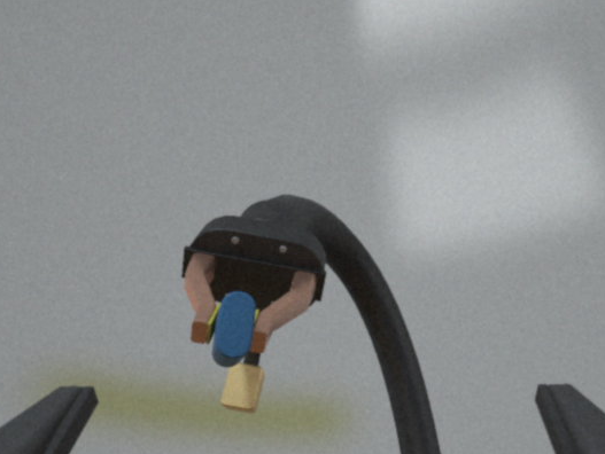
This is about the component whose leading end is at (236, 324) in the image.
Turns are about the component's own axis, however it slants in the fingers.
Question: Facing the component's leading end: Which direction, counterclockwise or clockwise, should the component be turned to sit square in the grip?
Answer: clockwise
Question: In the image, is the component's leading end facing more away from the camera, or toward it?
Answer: toward
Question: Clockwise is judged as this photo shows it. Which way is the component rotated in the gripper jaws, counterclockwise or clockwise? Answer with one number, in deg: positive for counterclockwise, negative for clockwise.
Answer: 4.3
